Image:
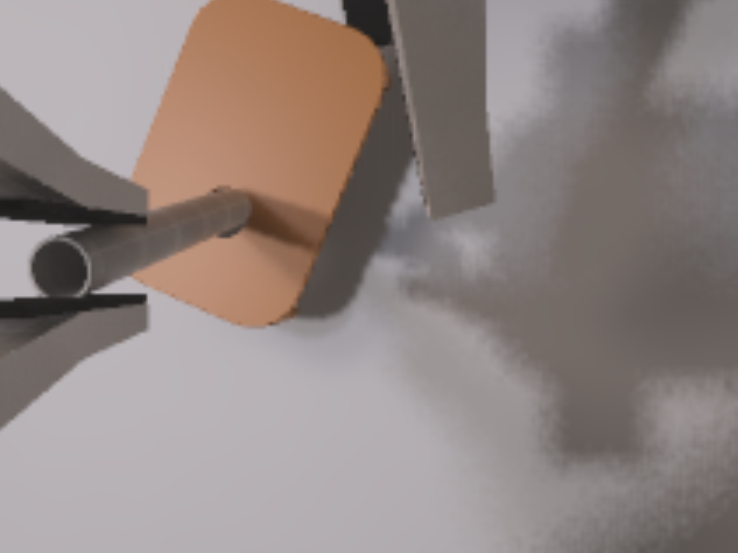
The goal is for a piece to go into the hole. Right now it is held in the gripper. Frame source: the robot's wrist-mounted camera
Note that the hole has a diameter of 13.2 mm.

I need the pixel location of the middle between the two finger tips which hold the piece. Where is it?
(110, 259)

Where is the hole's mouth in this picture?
(224, 212)

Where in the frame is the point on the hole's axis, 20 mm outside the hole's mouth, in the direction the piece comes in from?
(201, 207)

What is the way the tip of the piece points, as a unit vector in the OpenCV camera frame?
[0.19, -0.15, 0.97]

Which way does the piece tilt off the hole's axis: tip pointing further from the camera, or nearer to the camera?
further

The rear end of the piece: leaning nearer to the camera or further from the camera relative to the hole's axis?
nearer

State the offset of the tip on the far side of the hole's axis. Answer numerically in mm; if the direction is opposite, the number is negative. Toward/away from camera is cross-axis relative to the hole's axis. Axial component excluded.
-3

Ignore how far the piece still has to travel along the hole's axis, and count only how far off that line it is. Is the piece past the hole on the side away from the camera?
No

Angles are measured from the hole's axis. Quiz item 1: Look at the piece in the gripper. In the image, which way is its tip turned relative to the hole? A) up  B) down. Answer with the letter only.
A

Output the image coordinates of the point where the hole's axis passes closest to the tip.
(220, 211)

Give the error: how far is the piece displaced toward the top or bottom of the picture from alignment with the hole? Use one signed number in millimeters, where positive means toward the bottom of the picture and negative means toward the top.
-2 mm

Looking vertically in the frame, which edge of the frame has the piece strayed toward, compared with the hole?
The top edge

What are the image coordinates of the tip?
(232, 207)

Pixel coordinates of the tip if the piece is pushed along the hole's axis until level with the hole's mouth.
(236, 208)

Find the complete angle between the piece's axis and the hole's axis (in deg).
9°
